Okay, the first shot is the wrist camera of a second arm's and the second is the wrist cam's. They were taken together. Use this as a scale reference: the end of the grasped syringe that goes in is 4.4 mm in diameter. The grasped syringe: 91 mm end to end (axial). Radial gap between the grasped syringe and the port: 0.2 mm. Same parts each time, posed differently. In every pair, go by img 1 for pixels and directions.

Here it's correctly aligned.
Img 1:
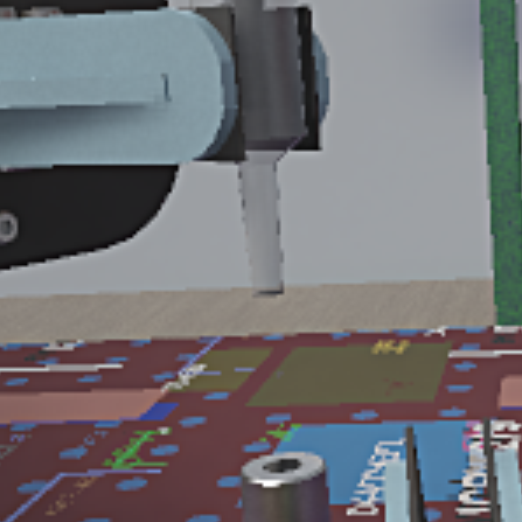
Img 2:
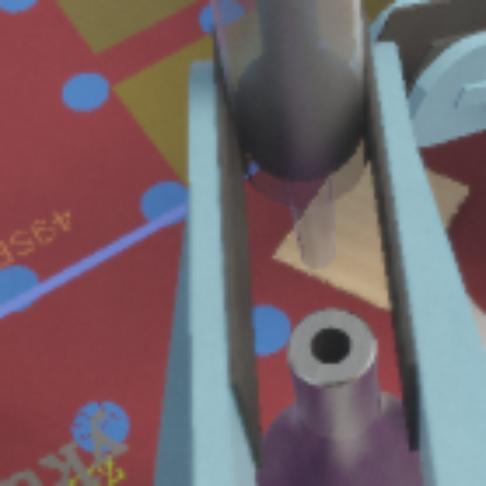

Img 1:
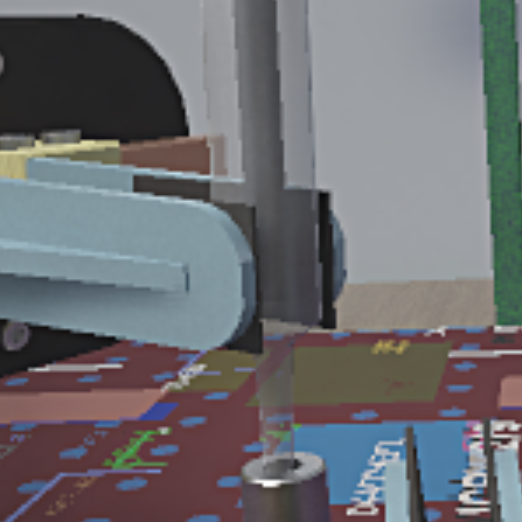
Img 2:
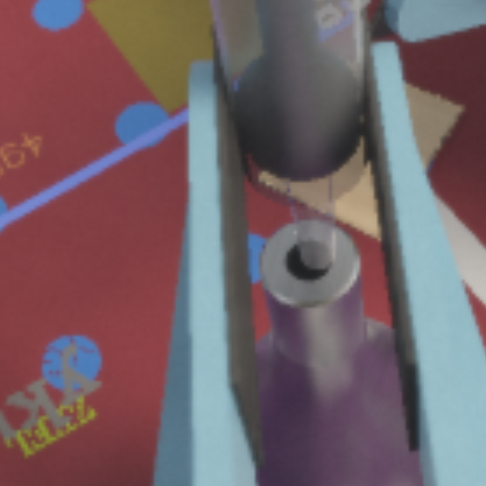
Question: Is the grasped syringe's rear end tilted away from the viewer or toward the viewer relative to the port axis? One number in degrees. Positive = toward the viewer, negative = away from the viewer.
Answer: 2

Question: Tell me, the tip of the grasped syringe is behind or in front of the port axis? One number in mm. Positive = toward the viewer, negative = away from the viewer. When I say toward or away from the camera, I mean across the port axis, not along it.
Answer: 1.1
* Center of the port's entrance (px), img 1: (283, 465)

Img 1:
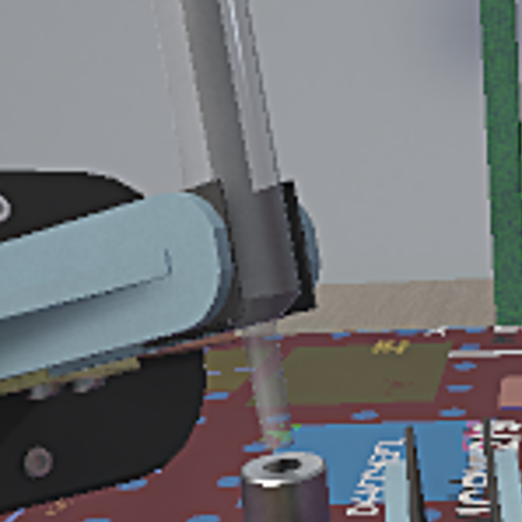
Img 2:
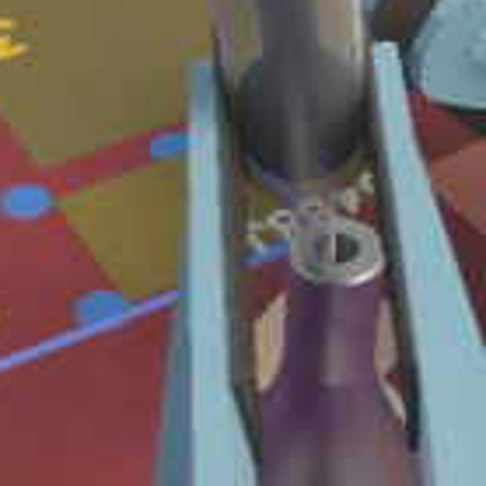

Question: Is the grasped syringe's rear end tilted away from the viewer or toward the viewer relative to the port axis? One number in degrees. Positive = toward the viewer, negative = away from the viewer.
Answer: -15

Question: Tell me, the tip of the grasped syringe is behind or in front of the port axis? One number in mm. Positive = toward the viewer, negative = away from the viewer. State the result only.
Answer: -3.0
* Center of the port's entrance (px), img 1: (283, 465)

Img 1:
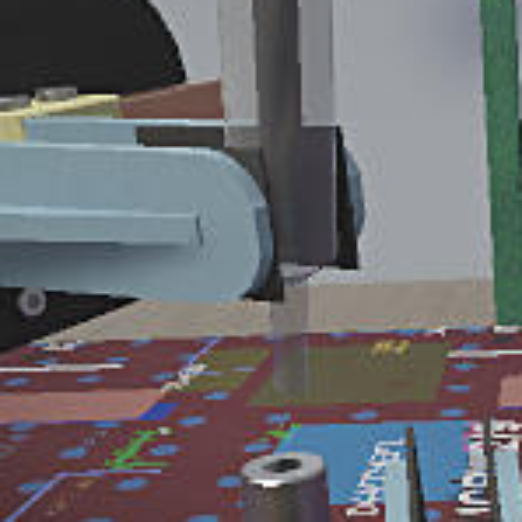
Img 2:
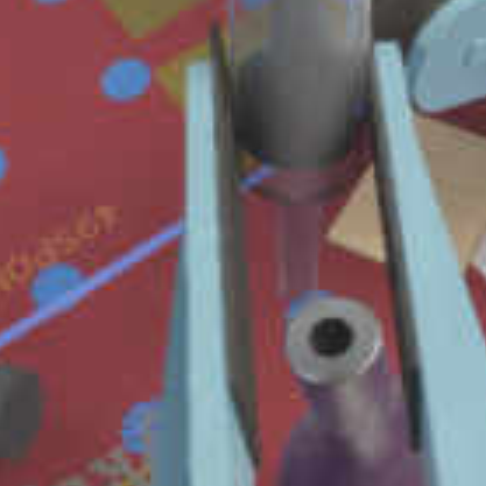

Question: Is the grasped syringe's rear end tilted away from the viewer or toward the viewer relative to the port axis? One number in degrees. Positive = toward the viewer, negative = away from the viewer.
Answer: 17

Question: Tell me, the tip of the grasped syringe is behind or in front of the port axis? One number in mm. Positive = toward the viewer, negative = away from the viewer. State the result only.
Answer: -0.8
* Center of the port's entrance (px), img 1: (283, 465)
